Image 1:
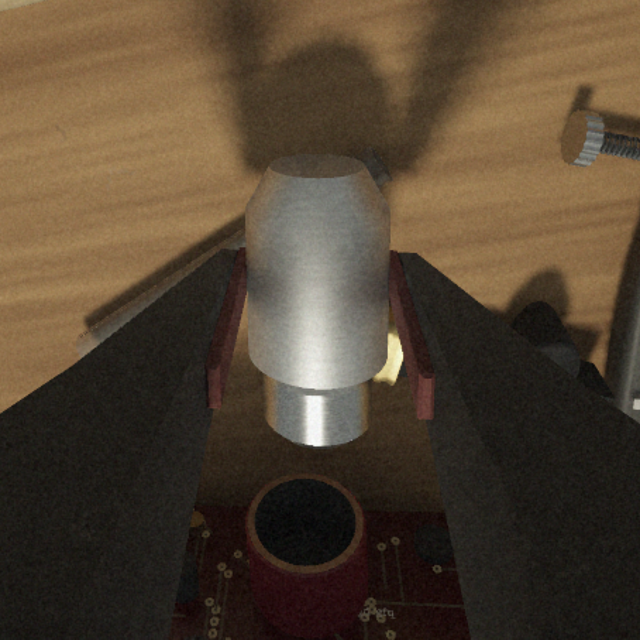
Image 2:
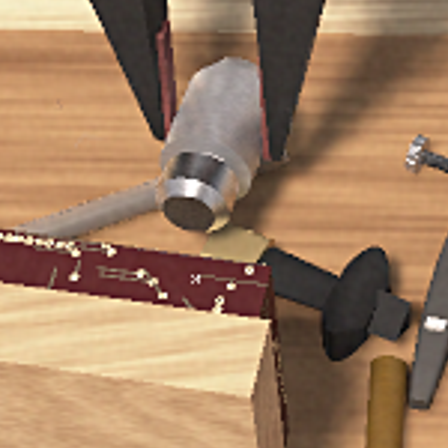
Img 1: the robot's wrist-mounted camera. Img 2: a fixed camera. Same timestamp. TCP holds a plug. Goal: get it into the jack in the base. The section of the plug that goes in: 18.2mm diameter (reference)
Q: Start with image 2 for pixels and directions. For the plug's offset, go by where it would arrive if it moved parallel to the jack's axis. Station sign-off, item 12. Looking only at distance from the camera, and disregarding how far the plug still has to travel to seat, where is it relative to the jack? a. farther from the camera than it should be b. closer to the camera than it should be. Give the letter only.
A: b

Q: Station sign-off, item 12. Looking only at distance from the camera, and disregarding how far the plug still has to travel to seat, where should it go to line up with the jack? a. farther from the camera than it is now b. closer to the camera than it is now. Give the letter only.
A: a

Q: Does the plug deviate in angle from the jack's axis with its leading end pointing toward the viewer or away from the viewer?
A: Toward

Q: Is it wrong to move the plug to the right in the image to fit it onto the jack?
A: Yes
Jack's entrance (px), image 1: [304, 519]
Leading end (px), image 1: [317, 424]
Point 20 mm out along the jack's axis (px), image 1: [298, 433]
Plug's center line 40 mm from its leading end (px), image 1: [316, 198]
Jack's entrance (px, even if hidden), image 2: [148, 311]
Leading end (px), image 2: [188, 213]
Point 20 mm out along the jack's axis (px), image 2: [169, 240]
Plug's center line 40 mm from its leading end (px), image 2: [234, 94]
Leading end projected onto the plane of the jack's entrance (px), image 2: [162, 304]
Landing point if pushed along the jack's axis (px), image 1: [324, 538]

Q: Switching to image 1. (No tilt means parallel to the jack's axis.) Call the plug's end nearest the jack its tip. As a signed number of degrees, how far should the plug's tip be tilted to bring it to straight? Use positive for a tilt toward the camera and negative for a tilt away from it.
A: -6°

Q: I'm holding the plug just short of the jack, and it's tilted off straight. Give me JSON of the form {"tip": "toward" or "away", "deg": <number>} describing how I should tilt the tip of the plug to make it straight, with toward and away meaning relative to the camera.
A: {"tip": "away", "deg": 6}
